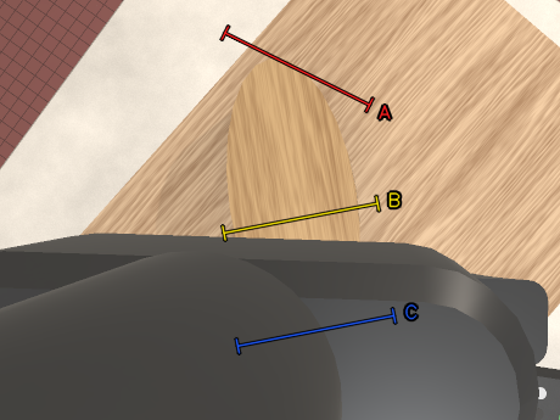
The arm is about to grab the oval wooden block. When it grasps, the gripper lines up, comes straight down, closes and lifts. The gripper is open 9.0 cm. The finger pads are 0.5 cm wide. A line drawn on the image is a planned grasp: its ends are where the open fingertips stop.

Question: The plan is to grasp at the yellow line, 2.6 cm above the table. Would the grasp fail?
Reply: No.
